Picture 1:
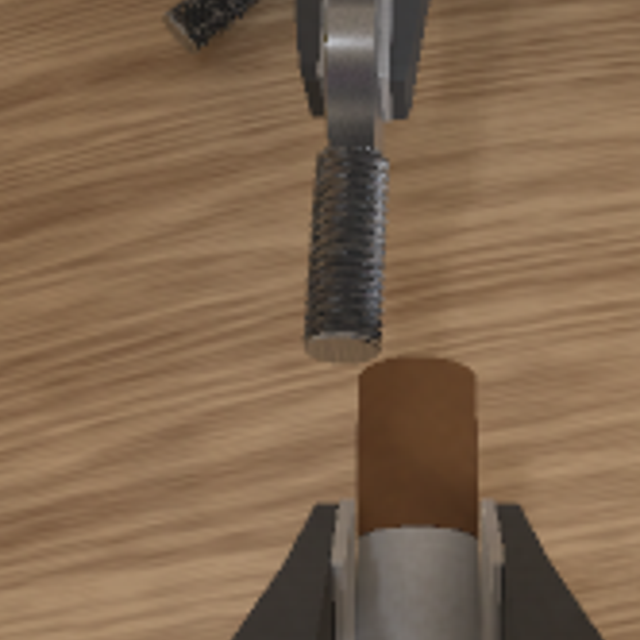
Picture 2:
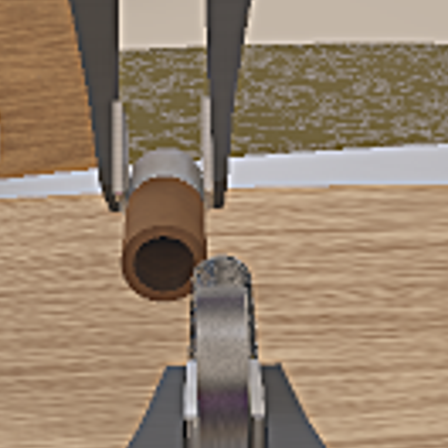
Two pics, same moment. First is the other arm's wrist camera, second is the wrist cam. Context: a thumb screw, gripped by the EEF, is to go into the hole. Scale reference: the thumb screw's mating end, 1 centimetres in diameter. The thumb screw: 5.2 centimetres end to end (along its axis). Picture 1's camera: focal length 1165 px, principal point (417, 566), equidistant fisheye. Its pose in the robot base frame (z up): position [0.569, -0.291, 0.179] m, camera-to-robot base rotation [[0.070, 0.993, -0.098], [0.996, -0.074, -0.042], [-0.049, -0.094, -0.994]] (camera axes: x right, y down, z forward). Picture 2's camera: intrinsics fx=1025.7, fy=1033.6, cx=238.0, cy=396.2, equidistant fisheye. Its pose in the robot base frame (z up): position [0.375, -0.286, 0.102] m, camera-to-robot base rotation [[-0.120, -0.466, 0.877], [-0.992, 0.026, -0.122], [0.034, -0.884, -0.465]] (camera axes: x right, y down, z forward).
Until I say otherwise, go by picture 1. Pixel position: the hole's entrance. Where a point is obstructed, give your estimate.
(417, 379)
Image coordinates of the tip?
(342, 351)
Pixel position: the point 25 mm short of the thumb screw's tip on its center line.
(351, 175)
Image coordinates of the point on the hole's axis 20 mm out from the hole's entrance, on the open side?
(417, 234)
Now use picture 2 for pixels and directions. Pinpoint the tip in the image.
(221, 281)
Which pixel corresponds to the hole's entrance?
(164, 264)
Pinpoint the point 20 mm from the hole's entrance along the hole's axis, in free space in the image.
(162, 328)
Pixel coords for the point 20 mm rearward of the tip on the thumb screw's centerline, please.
(222, 344)
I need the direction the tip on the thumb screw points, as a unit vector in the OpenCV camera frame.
[-0.02, -0.55, 0.84]
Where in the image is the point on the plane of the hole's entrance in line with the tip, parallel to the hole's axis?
(220, 268)
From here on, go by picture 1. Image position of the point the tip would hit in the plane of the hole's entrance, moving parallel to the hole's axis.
(341, 383)
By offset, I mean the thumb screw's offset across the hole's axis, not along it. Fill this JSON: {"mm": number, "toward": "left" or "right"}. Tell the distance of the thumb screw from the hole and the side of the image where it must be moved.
{"mm": 9, "toward": "right"}
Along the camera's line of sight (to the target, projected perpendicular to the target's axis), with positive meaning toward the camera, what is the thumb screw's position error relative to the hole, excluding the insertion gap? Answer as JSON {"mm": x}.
{"mm": -1}
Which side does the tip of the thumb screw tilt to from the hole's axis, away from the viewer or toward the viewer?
Away
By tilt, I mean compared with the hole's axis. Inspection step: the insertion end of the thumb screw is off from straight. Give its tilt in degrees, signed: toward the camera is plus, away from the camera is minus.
-2°
